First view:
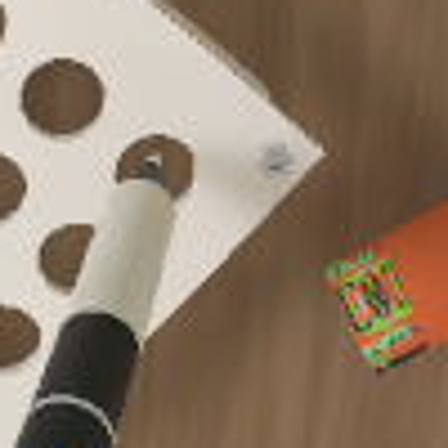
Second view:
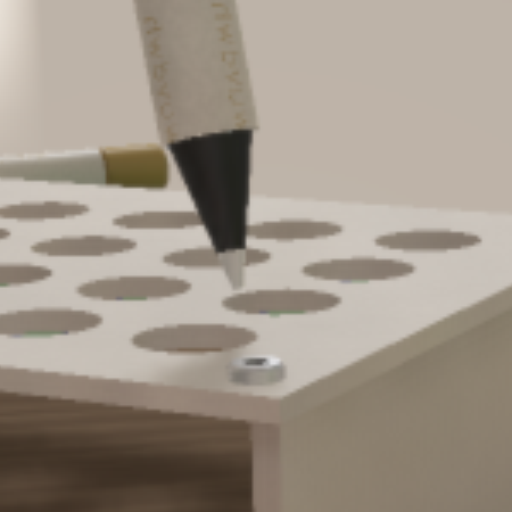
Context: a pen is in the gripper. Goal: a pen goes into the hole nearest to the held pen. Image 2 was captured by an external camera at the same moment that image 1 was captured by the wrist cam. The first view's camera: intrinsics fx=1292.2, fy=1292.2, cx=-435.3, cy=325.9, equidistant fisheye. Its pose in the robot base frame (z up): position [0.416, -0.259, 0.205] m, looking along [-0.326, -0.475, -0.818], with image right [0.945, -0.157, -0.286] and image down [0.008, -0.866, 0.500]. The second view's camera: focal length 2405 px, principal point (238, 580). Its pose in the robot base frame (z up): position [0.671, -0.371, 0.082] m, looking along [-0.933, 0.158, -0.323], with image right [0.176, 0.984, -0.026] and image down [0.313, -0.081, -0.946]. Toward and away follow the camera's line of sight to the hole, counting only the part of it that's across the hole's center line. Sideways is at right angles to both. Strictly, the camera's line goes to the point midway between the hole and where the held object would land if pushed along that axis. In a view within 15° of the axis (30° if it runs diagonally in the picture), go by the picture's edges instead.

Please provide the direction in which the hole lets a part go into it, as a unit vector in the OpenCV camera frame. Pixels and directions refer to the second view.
[0.03, 0.95, 0.32]
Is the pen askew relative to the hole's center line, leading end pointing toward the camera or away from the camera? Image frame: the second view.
Toward
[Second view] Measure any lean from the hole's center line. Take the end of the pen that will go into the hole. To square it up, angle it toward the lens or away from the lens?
Away from the lens
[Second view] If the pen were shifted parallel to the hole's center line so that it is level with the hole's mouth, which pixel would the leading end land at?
(239, 333)
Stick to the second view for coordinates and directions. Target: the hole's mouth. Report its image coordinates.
(194, 338)
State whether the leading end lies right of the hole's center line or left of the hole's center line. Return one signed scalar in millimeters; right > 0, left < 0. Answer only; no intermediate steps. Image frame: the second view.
4.5
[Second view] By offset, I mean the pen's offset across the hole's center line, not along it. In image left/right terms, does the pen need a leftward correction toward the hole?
Yes
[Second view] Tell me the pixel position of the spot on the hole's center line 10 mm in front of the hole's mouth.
(190, 238)
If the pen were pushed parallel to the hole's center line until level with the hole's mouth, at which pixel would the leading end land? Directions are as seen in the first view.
(152, 145)
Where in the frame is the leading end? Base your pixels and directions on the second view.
(238, 288)
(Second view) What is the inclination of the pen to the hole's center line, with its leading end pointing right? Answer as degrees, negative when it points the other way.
9
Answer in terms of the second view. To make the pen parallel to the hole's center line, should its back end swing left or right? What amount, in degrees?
9° right
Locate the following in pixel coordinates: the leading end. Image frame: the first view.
(156, 157)
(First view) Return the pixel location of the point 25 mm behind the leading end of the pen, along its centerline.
(128, 252)
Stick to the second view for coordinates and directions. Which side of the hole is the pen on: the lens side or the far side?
the far side
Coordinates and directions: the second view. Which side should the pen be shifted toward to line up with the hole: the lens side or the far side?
the lens side
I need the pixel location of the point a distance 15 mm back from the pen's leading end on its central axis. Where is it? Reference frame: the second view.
(210, 138)
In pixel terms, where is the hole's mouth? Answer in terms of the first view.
(156, 175)
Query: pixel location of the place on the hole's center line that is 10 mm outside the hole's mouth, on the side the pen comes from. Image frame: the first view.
(165, 203)
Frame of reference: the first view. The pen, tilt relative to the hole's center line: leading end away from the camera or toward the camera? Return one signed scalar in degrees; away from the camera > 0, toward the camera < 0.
-2
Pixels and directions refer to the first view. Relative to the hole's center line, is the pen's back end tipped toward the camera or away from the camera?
Away
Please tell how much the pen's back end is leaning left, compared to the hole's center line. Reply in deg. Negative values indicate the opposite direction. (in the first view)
16
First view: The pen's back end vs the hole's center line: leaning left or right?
Left
